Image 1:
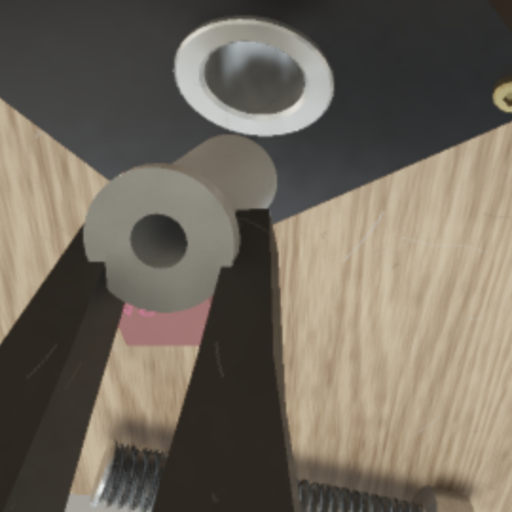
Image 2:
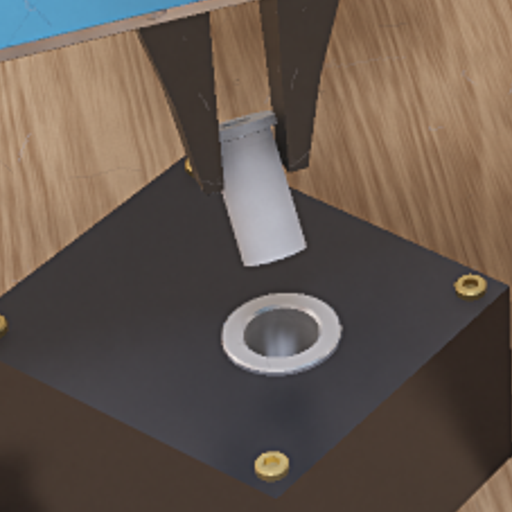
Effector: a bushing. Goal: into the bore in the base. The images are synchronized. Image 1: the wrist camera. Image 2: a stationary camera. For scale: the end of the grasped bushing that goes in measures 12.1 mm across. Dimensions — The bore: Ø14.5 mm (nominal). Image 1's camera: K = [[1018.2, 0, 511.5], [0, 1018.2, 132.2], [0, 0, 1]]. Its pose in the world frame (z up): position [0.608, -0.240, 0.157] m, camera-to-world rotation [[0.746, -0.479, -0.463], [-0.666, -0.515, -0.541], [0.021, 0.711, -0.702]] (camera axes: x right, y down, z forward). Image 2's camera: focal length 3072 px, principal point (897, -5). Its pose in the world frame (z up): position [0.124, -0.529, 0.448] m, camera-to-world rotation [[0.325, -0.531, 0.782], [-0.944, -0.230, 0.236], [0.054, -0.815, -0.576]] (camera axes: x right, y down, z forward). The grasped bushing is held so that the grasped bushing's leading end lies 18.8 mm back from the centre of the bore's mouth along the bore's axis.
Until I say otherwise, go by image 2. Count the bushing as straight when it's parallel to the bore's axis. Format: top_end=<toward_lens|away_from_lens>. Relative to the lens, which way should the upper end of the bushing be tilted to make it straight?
top_end=toward_lens
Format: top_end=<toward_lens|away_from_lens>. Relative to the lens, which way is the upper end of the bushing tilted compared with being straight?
top_end=away_from_lens
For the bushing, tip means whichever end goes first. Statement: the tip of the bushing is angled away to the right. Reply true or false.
true
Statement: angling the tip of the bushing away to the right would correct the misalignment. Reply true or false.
false
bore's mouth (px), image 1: (254, 82)
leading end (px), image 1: (231, 178)
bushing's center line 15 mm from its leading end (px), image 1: (194, 211)
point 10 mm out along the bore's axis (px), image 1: (242, 131)
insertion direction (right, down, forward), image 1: [-0.02, -0.71, 0.70]
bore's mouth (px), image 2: (281, 330)
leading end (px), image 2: (275, 255)
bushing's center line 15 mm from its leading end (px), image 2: (252, 180)
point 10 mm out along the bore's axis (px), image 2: (278, 291)
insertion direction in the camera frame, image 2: [-0.05, 0.82, 0.58]
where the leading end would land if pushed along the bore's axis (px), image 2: (281, 330)
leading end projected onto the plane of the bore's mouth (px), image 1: (254, 82)
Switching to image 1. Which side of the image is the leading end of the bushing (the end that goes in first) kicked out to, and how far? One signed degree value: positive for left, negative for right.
-13°
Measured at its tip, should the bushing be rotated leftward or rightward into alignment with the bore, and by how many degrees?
Leftward, 13°
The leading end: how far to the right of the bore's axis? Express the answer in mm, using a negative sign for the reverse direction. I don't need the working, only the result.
0.0
